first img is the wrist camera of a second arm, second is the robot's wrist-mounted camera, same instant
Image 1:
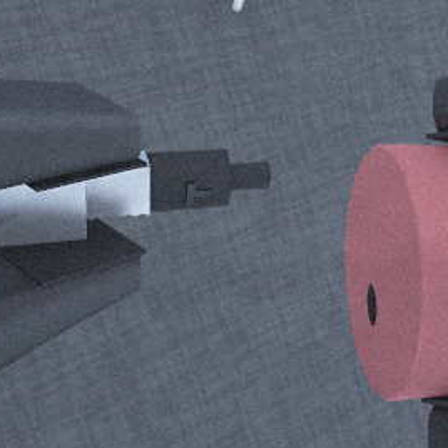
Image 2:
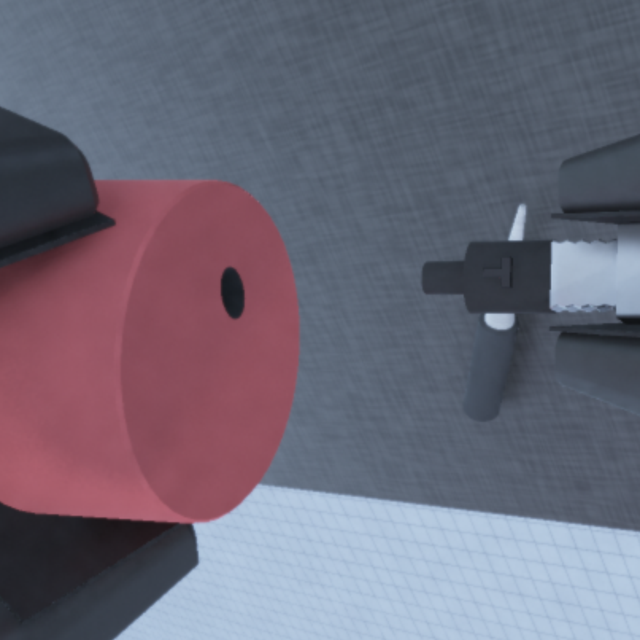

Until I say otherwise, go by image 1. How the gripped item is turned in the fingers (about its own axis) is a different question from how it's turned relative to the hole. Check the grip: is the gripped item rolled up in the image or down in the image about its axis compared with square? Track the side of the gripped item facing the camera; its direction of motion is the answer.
down
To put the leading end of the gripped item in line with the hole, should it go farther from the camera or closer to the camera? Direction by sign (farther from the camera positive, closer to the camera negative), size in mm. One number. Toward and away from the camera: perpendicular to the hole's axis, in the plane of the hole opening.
-39.4
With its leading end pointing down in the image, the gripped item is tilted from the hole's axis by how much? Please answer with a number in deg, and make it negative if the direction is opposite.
-4
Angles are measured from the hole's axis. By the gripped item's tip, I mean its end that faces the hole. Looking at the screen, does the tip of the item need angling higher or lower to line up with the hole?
Lower
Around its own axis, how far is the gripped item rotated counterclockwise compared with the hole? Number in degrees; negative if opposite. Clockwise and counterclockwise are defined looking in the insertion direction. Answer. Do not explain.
-44
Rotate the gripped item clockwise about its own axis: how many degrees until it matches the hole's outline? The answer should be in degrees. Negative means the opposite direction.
-44
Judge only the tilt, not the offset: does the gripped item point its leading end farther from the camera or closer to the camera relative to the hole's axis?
farther
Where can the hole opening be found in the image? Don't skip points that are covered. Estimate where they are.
(371, 304)
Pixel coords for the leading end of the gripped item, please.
(267, 174)
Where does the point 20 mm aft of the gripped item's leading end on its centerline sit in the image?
(140, 183)
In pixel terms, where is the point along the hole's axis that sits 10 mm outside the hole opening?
(294, 309)
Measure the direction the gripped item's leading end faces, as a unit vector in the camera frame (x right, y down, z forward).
[0.89, -0.11, 0.44]
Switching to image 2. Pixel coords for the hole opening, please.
(232, 293)
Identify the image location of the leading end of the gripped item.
(425, 277)
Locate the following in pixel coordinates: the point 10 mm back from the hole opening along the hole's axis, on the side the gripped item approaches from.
(332, 295)
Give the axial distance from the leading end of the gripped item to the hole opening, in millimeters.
5.0
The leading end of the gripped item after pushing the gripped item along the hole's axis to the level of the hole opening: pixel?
(392, 277)
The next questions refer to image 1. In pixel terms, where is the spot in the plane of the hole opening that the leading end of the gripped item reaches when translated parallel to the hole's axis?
(298, 174)
